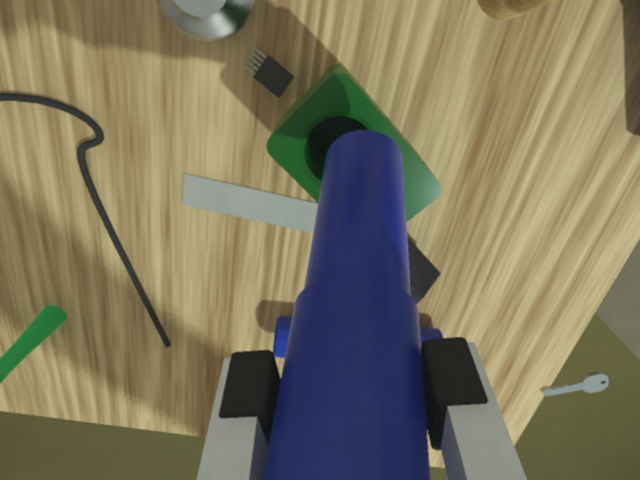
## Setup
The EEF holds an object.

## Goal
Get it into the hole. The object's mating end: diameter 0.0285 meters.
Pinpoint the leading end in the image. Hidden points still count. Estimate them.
(363,160)
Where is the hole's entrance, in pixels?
(339,153)
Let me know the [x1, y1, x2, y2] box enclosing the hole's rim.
[304, 117, 375, 187]
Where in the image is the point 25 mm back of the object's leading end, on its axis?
(361,204)
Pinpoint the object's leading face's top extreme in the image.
(365,131)
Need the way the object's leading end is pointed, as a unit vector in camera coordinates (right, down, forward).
[0.11, -0.72, 0.69]
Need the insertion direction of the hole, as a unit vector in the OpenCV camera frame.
[0.02, -0.46, 0.89]
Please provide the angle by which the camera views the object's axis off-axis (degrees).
35
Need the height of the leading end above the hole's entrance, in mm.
31.5
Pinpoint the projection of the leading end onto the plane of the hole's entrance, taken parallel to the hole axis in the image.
(358,140)
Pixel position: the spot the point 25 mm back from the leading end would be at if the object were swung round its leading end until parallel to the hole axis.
(369,183)
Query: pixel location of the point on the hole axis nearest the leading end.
(341,175)
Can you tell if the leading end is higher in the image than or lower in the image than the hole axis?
higher
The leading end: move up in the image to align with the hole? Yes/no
no
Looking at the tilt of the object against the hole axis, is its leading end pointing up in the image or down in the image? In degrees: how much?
19 deg up
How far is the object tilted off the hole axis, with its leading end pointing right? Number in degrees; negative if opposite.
5
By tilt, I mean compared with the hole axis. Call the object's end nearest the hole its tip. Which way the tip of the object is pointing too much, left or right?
It points too much to the right.
